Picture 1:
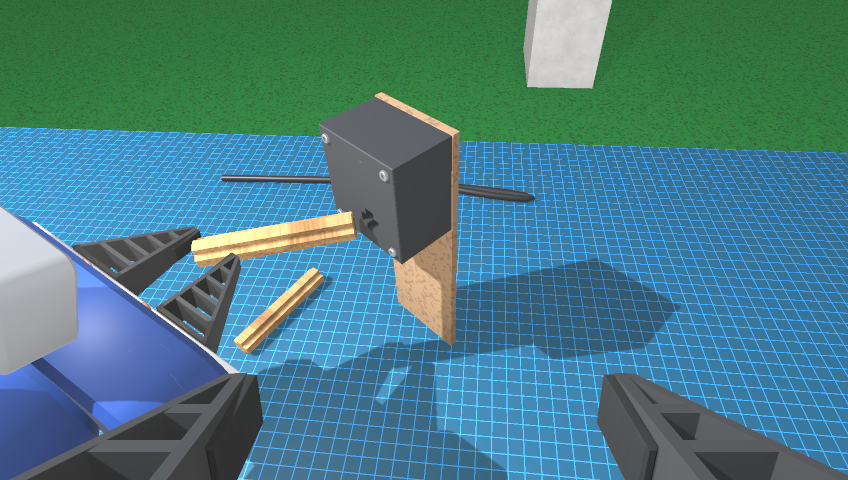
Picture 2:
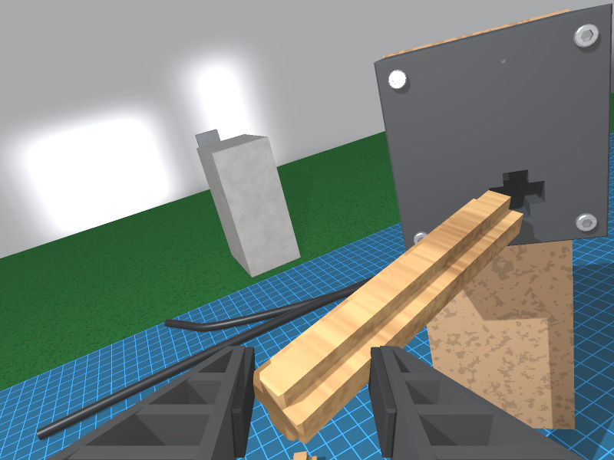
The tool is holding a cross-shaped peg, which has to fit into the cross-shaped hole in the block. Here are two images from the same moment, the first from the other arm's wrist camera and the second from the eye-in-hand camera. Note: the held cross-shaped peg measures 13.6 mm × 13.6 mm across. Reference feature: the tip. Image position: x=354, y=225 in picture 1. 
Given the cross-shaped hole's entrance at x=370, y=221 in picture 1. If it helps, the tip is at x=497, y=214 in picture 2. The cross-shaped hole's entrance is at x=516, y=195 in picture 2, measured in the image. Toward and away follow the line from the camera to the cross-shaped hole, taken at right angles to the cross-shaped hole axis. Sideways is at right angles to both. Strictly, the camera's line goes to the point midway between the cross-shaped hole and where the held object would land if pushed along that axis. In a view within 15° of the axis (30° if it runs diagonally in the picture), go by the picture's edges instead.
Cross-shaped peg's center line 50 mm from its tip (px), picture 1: x=256, y=242
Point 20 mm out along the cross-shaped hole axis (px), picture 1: x=338, y=241
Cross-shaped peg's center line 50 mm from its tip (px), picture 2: x=381, y=315
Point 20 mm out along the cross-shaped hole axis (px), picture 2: x=532, y=223
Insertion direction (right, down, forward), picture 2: [0.25, -0.40, 0.88]
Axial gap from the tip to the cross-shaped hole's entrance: 5.8 mm
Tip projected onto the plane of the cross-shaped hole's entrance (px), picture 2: x=494, y=206
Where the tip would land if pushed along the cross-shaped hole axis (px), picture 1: x=363, y=219

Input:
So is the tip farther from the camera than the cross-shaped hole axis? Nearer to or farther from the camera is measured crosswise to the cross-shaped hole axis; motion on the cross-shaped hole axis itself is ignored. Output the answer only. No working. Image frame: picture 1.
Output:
Yes

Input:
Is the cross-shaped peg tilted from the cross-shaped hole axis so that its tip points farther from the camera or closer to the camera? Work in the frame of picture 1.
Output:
Closer

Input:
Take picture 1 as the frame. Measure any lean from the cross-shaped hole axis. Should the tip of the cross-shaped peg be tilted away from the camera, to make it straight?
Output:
Yes

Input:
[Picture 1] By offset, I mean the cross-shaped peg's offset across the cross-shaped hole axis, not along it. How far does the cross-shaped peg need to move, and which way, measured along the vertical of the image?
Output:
2.5 mm toward the bottom

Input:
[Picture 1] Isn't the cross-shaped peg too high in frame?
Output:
Yes

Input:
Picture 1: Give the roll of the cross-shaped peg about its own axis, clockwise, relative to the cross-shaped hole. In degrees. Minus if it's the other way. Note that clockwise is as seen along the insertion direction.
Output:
13

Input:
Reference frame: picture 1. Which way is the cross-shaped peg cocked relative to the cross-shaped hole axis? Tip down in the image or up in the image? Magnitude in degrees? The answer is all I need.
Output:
Down, 22 degrees

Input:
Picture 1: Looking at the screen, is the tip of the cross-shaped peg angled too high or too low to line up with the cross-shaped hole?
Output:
Too low
